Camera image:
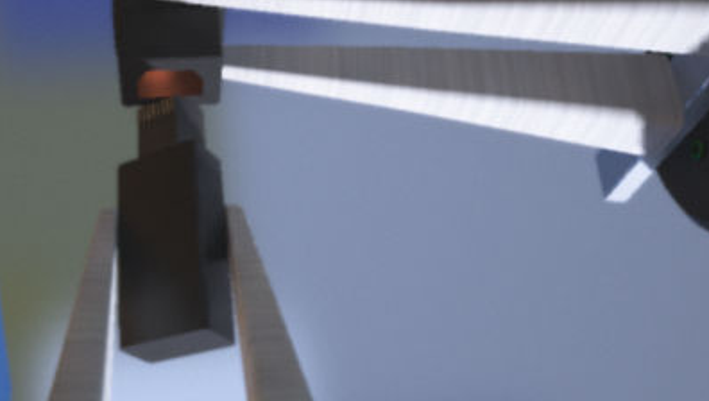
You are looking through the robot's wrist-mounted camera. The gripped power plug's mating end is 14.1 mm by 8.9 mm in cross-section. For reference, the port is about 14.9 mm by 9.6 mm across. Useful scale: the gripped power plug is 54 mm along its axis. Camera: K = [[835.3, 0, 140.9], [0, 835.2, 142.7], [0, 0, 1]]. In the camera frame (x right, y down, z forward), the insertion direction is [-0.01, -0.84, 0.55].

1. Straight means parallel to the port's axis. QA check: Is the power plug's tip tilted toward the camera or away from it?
The tip is tilted 2° toward the camera.
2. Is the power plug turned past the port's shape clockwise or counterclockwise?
counterclockwise
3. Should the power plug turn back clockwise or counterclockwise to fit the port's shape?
clockwise
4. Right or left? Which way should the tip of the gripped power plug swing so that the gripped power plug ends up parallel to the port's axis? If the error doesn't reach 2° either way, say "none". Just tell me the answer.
none
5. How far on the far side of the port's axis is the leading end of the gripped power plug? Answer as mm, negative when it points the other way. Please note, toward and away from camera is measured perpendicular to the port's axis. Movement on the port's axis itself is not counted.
4.0
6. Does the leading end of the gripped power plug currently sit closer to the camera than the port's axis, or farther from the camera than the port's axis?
Farther
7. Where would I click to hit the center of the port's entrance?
[170, 83]
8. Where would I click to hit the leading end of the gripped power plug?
[166, 110]
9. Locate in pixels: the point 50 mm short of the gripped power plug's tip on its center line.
[176, 325]
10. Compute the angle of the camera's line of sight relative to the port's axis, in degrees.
53°
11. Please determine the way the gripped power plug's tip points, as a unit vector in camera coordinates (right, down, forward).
[-0.02, -0.86, 0.52]
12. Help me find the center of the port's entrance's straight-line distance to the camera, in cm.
18.8 cm
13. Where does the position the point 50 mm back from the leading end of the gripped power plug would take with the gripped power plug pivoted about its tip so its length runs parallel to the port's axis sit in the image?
[172, 322]
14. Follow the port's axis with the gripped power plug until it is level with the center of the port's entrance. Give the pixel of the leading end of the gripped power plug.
[165, 94]
